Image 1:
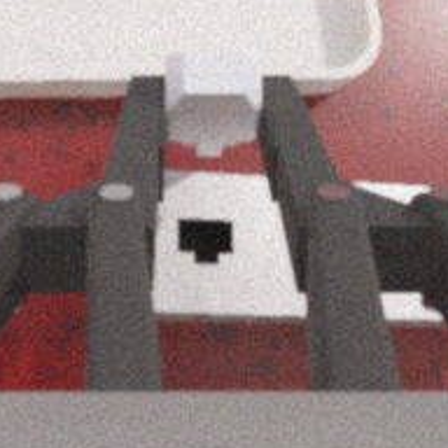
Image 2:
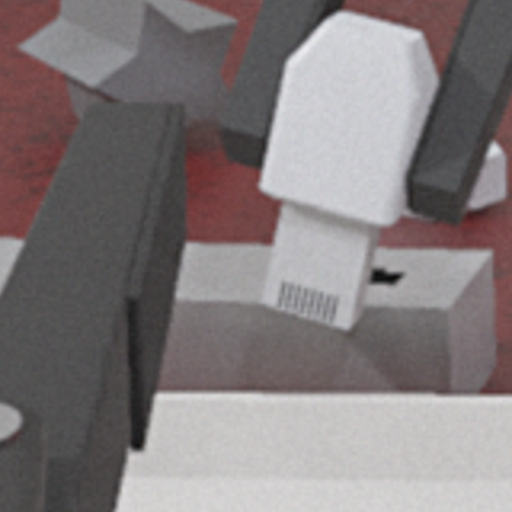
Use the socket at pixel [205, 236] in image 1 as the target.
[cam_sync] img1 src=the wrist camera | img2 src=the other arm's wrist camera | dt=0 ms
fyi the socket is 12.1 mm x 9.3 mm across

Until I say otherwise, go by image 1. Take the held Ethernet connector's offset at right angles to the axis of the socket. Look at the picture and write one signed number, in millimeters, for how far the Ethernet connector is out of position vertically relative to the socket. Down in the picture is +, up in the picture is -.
-21.9 mm

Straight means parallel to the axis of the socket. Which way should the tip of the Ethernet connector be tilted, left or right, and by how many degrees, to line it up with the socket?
Left, 15 degrees
